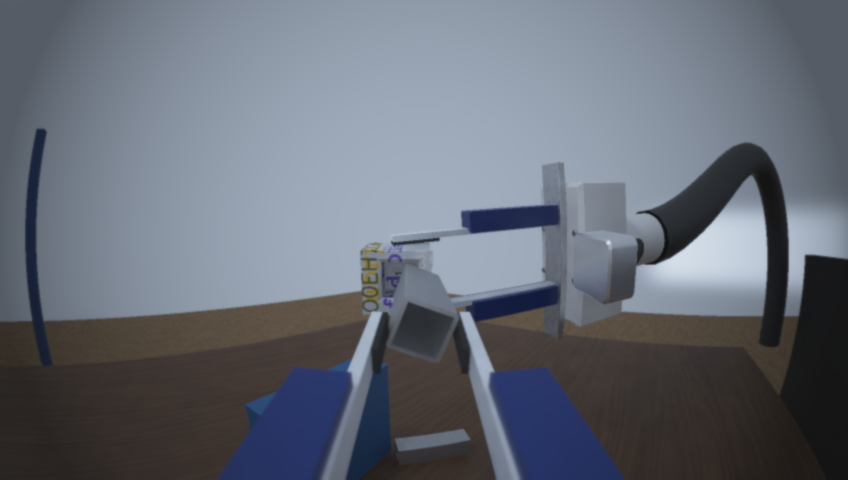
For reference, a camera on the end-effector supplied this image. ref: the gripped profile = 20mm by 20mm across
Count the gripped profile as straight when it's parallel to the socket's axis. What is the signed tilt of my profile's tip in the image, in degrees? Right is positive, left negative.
-2°
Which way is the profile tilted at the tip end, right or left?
Left
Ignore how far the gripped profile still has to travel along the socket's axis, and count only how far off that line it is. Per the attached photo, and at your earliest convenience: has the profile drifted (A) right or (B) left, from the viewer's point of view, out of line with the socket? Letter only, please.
A
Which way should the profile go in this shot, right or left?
It should go left.
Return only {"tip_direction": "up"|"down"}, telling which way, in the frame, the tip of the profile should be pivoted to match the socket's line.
{"tip_direction": "up"}
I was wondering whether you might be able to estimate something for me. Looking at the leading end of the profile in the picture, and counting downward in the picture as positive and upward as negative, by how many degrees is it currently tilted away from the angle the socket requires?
+2°
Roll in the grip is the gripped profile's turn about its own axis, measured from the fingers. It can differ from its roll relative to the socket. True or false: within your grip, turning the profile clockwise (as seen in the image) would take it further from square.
True
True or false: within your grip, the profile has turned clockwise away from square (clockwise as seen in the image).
True
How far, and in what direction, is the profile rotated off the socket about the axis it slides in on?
21 degrees clockwise
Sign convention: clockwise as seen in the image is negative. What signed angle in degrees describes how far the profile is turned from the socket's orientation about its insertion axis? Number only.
-21
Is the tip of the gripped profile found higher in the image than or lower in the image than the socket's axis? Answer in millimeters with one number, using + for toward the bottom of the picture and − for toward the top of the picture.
2.7
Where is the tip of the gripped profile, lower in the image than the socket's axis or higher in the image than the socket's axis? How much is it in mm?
2.7 mm lower
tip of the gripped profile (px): [416, 285]
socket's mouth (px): [399, 281]
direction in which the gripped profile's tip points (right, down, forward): [-0.05, -0.08, 1.00]
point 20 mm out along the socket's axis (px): [397, 291]
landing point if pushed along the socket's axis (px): [416, 285]
